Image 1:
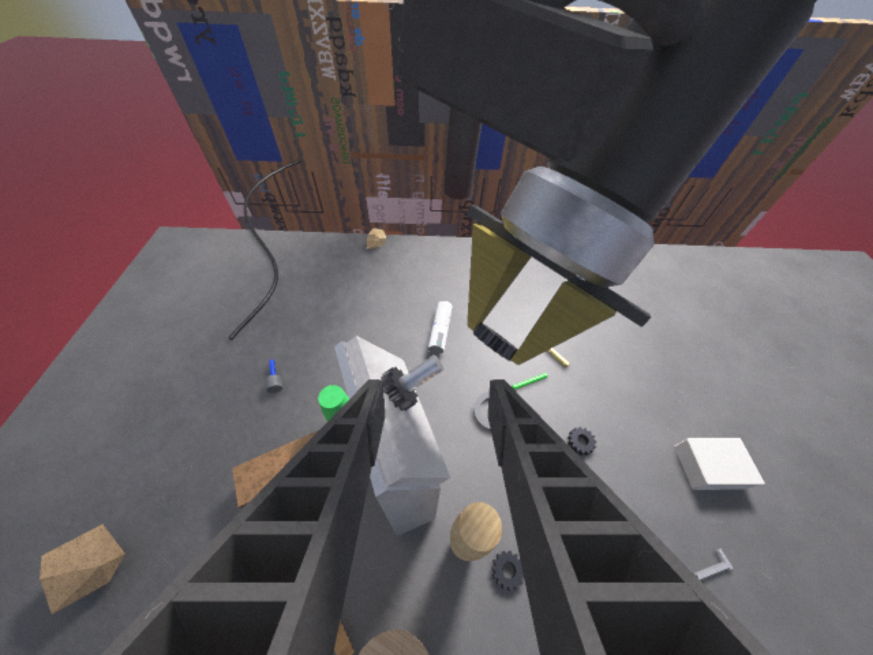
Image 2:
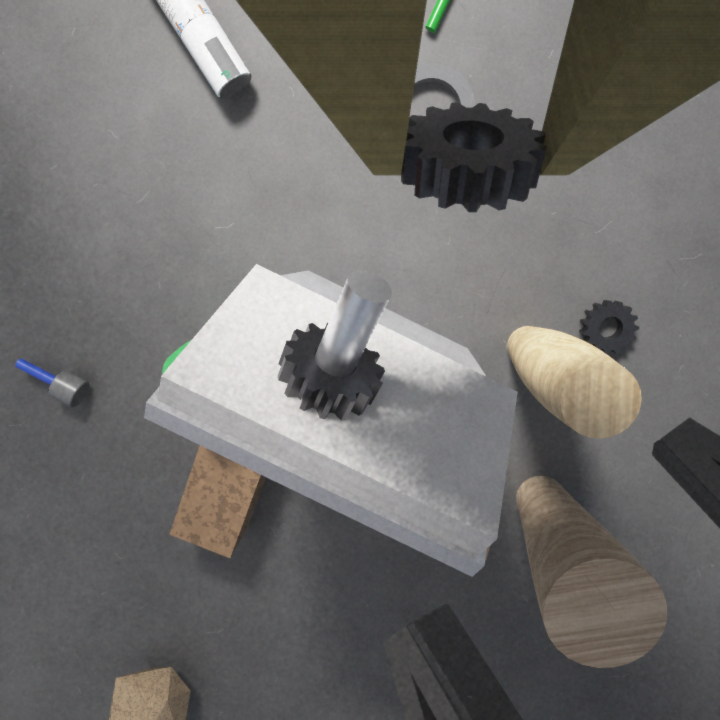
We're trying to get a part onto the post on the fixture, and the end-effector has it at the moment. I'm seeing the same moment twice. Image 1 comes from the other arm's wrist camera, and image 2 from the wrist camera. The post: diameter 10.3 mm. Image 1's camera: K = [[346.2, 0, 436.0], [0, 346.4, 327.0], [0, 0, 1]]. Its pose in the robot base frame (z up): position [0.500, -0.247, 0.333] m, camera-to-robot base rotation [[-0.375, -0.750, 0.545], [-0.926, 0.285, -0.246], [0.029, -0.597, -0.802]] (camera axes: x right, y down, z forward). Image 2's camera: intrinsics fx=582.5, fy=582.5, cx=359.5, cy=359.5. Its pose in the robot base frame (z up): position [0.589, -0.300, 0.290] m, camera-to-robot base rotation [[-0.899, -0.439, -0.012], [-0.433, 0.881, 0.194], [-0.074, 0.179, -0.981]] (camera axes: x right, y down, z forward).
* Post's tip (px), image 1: (438, 362)
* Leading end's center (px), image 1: (491, 346)
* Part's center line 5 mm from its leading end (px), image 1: (497, 339)
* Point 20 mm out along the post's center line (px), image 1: (467, 343)
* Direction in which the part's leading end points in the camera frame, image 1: [-0.58, 0.80, 0.14]
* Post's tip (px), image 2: (369, 285)
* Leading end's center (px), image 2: (467, 173)
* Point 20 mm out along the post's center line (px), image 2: (405, 209)
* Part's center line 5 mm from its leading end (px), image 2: (471, 148)
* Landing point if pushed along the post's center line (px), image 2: (406, 290)
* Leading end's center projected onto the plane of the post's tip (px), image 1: (447, 375)
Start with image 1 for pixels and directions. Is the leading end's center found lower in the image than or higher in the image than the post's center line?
Lower
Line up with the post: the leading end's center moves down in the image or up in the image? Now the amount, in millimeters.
Up, 8.8 mm
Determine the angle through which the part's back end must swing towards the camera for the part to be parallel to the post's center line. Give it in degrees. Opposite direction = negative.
1
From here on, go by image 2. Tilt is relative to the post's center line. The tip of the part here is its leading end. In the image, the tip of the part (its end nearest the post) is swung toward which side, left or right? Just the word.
right
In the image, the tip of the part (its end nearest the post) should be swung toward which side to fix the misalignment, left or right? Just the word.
left
